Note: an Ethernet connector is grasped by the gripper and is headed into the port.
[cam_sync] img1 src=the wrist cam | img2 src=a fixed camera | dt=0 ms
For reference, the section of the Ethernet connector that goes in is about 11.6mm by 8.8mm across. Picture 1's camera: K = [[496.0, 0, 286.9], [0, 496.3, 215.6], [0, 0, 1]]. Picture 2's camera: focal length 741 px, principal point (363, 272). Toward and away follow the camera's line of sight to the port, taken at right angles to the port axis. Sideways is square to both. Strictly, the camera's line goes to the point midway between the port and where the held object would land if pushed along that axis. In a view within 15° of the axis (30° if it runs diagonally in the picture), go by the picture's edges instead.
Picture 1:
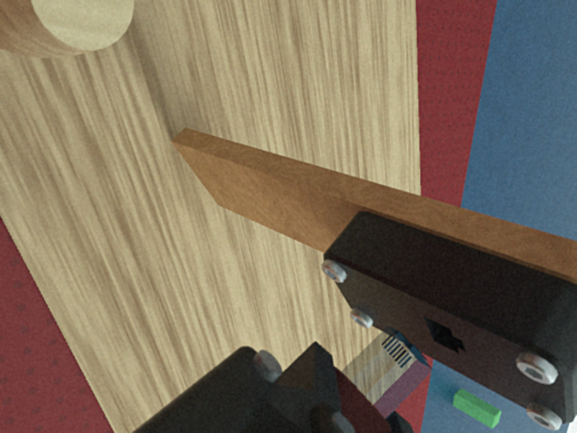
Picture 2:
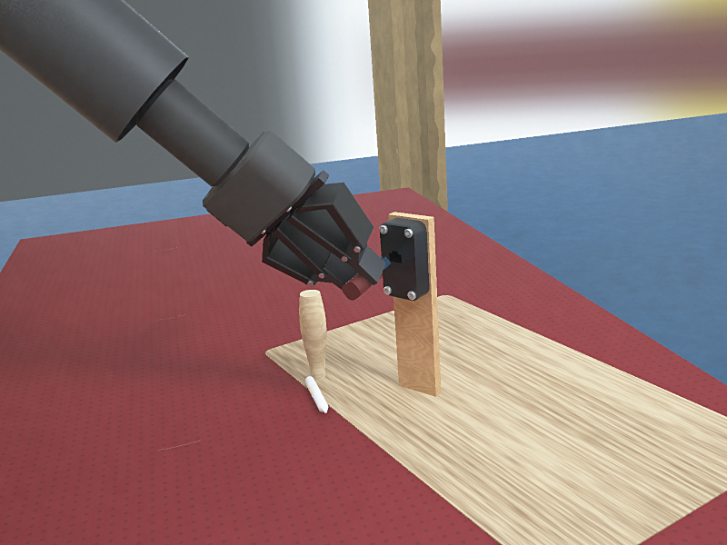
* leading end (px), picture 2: (384, 262)
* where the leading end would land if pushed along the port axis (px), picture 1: (428, 320)
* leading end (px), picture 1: (409, 347)
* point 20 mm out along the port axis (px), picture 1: (393, 408)
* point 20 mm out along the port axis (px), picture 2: (380, 265)
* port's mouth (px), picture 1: (441, 335)
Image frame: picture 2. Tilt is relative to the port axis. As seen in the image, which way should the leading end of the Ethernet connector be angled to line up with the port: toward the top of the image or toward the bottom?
bottom
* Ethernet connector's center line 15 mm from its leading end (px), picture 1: (362, 395)
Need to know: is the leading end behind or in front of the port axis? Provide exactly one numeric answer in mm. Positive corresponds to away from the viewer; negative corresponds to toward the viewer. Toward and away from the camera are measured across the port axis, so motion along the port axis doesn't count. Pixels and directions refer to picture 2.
5
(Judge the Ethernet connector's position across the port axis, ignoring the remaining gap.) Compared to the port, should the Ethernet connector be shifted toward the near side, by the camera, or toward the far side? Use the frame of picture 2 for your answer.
Toward the near side, 5 mm.
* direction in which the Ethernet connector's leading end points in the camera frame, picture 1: [0.73, -0.66, 0.18]
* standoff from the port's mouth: 8 mm
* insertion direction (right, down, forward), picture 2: [0.61, -0.30, 0.73]
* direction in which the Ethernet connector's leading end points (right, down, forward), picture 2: [0.58, -0.48, 0.66]
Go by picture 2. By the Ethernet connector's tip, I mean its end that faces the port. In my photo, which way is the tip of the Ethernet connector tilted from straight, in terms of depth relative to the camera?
Toward the camera
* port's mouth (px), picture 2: (395, 258)
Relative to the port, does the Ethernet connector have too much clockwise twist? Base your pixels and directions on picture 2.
No.
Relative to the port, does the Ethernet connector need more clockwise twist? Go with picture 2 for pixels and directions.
Yes.
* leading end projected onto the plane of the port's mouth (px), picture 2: (390, 259)
